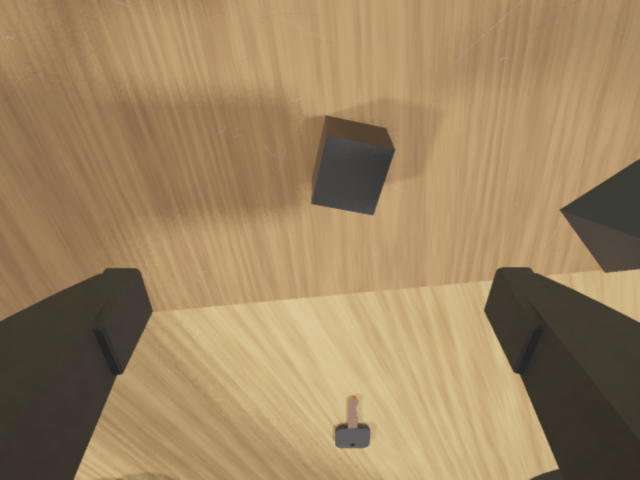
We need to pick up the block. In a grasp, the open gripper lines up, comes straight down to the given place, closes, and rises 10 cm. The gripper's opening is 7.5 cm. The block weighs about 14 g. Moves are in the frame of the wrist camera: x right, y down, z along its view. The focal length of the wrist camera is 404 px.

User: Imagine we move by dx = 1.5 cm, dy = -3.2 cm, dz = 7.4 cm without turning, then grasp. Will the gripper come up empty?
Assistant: No.

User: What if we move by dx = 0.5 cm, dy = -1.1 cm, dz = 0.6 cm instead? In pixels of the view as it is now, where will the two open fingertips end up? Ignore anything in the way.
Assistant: (181, 239) and (499, 239)
